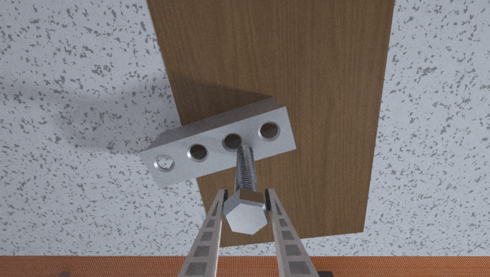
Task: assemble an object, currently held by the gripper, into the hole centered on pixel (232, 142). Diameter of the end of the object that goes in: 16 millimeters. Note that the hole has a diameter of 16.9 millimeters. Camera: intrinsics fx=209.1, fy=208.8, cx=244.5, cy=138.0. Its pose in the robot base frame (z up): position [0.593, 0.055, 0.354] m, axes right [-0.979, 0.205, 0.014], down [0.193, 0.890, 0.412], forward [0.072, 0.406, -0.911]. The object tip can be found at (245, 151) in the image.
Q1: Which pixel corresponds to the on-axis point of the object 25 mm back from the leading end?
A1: (245, 165)
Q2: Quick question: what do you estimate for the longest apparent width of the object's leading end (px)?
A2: 15
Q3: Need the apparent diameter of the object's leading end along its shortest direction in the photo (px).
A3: 13
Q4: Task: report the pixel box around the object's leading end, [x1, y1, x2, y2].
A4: [237, 144, 252, 158]
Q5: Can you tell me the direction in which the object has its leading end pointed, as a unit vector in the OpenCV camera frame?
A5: [-0.01, -0.40, 0.91]
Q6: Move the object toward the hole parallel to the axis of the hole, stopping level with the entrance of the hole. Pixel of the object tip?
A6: (245, 150)
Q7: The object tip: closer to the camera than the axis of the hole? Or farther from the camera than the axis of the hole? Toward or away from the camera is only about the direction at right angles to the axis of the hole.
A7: Farther
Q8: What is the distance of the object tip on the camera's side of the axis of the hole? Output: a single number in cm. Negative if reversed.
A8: -0.8
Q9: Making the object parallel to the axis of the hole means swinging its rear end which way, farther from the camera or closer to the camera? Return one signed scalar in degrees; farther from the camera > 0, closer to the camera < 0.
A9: +1
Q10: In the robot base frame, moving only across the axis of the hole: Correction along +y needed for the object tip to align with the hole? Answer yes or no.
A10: No
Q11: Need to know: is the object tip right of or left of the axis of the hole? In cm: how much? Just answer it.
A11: 1.2 cm right
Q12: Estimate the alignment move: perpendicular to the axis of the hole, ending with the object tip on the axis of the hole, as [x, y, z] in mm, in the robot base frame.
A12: [9.7, -10.4, 0.0]
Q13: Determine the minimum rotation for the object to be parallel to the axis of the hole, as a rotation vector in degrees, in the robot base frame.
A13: [-1, 0, 0]
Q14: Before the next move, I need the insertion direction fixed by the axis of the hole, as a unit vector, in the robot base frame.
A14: [0.00, 0.00, -1.00]
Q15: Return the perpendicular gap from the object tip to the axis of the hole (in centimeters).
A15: 1.4
